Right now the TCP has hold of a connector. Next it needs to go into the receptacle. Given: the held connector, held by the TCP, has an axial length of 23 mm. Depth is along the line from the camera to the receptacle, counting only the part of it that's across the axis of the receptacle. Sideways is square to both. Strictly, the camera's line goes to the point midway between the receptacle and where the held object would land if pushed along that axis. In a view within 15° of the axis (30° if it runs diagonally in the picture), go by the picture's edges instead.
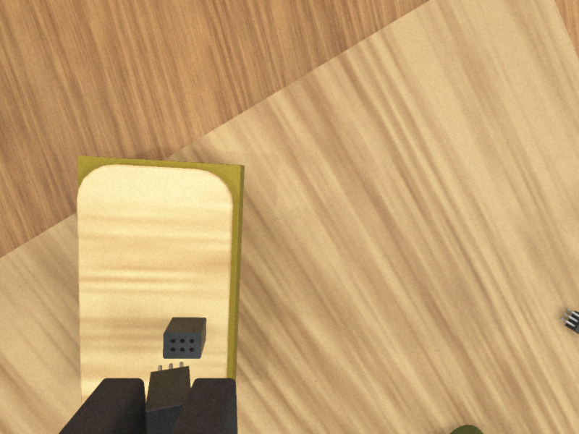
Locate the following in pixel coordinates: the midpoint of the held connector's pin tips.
[171, 369]

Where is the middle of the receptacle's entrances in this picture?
[182, 345]

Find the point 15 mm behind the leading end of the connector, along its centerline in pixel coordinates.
[170, 400]

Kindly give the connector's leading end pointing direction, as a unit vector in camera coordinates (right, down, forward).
[-0.32, -0.03, 0.95]

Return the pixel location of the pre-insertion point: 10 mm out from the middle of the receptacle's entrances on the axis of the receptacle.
[174, 365]

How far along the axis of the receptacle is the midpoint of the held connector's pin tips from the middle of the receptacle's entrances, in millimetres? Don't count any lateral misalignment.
8.4 mm

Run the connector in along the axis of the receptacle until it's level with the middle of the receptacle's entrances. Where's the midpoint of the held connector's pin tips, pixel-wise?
[178, 352]

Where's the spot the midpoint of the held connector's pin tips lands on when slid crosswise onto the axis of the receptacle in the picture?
[175, 362]

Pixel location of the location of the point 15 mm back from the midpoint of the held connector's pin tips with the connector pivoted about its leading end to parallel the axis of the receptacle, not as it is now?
[154, 409]

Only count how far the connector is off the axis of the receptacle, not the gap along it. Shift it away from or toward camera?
Toward

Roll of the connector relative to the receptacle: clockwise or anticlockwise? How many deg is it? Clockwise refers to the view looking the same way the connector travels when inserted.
3.6 deg anticlockwise

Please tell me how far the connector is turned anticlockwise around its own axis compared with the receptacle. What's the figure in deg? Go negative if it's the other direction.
3.6

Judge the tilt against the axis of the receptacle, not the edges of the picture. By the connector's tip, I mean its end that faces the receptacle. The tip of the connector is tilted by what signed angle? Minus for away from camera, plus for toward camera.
-10.4°

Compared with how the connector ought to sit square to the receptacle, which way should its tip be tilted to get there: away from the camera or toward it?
Toward it

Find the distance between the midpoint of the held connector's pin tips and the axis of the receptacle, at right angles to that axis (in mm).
2.3
